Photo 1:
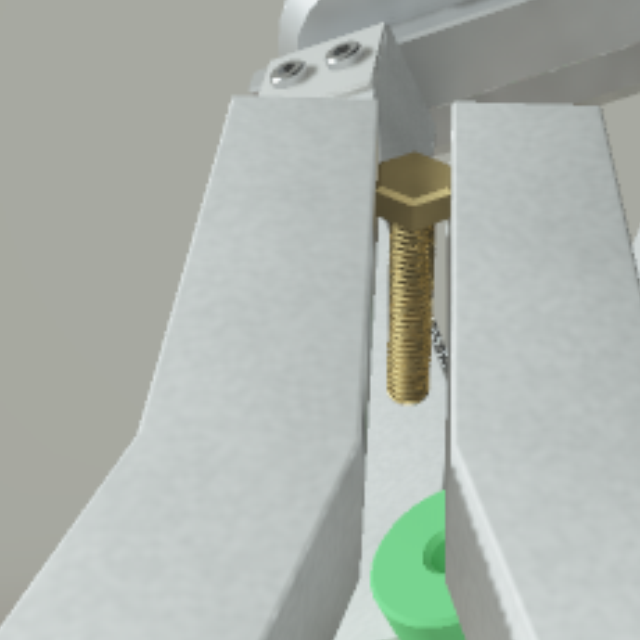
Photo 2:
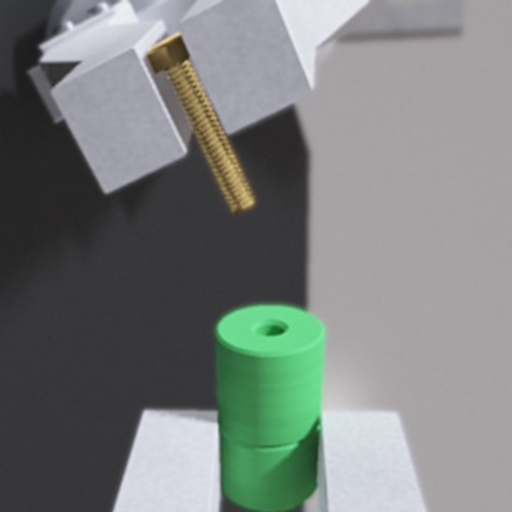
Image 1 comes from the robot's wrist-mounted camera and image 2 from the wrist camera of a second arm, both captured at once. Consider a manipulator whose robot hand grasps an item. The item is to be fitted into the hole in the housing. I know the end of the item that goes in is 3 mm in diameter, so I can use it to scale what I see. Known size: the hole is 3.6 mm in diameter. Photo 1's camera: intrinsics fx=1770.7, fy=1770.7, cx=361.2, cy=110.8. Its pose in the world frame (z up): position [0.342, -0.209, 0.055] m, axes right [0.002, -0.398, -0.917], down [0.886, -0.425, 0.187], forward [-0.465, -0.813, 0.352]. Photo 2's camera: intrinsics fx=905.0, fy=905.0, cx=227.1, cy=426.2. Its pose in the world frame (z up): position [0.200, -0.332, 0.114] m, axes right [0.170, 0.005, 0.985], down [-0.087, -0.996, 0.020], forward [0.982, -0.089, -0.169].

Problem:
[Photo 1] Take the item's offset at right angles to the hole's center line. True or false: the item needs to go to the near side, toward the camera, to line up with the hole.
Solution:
False

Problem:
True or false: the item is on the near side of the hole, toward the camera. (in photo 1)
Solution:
True

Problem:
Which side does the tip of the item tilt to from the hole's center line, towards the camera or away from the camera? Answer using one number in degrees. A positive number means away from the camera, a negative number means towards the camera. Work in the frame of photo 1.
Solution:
13

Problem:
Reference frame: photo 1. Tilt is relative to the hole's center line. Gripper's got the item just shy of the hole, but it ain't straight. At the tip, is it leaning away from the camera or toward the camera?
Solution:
Away
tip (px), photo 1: [408, 391]
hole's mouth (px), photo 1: [451, 549]
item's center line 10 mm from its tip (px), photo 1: [411, 283]
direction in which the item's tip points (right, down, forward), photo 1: [0.00, 0.80, 0.60]
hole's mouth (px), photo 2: [269, 327]
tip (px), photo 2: [243, 206]
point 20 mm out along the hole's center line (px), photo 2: [270, 164]
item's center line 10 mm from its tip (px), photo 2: [204, 123]
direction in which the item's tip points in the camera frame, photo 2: [0.43, 0.80, 0.43]
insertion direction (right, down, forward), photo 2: [0.02, 0.84, 0.54]
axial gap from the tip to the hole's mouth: 15.3 mm
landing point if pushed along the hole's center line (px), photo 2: [244, 328]
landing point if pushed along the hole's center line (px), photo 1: [490, 538]
